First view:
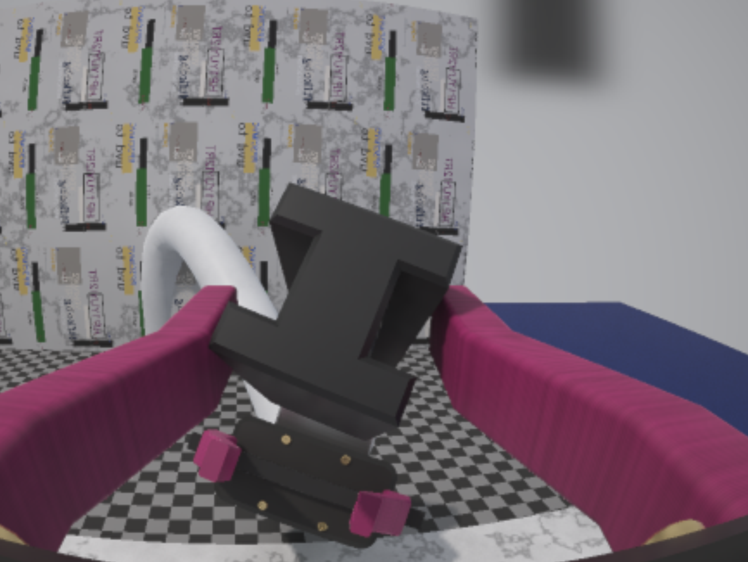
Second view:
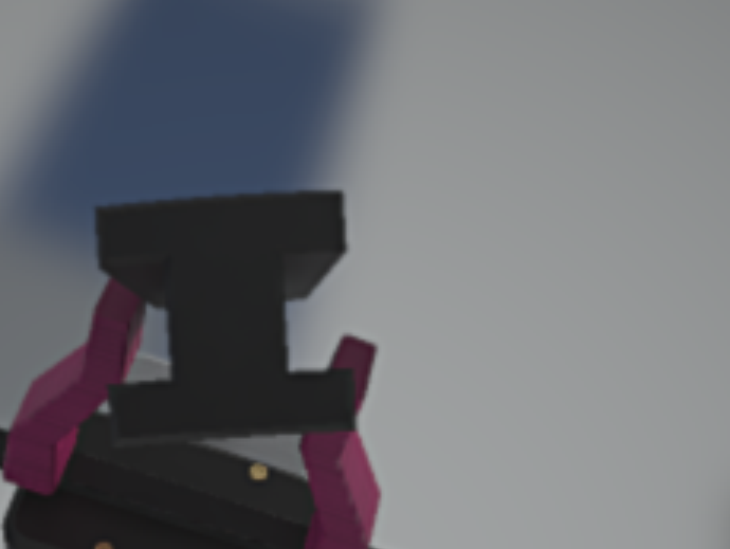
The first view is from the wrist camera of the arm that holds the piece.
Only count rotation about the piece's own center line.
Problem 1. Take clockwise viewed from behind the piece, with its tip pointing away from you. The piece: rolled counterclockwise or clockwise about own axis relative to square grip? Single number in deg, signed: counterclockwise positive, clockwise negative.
-22.3

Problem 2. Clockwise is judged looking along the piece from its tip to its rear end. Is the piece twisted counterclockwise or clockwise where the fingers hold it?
counterclockwise

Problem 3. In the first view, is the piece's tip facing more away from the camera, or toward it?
away

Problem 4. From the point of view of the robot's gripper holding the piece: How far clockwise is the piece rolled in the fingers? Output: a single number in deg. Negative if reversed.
+22.3
